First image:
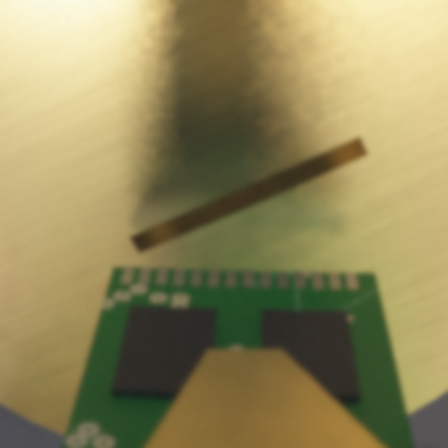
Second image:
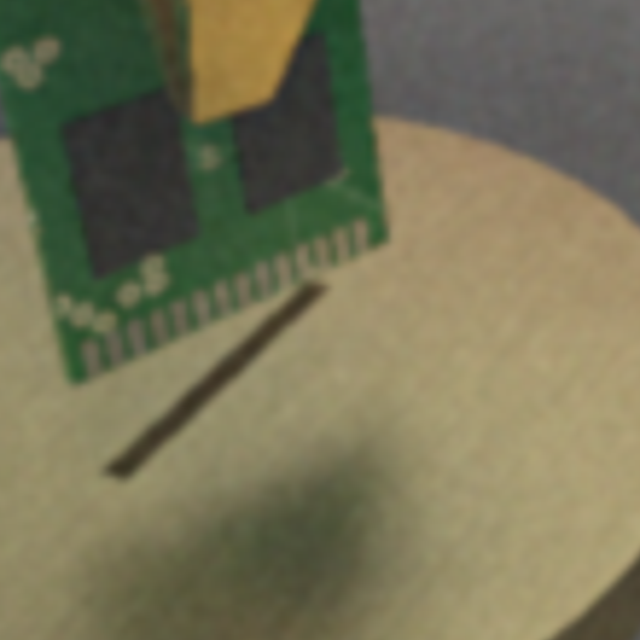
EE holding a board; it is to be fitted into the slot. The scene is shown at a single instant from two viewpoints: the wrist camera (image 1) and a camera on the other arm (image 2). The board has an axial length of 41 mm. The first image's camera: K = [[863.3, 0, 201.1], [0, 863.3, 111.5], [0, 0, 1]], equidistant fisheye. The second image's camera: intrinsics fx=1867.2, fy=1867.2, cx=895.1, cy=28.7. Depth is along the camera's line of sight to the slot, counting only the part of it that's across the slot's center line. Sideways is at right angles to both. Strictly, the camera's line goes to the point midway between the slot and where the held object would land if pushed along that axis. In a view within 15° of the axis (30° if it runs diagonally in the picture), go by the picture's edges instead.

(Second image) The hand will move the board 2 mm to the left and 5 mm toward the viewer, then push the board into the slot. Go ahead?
Not yet. That move goes the wrong way. Tilt the board's back end 4 degrees to the right, pivoting on its leading end. Turn it 26 degrees anticlockwise, as seen from its back end. Move the board 2 mm to the left and 5 mm away from the viewer. Then slide it straight in.
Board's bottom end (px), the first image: (244, 275)
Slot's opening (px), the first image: (246, 197)
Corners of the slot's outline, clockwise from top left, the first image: (128, 236), (360, 136), (368, 154), (139, 253)
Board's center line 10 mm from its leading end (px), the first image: (243, 322)
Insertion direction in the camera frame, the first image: [0.00, -0.38, 0.92]
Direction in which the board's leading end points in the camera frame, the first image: [0.06, -0.35, 0.94]
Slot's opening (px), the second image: (224, 372)
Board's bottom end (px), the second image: (237, 308)
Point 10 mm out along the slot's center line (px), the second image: (216, 284)
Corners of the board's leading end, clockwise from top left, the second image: (65, 381), (381, 237), (390, 243), (74, 389)
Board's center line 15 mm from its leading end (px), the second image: (212, 166)
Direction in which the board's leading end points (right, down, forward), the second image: [-0.02, 0.89, 0.46]
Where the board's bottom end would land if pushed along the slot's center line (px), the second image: (245, 400)
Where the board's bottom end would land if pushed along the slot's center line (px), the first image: (240, 230)
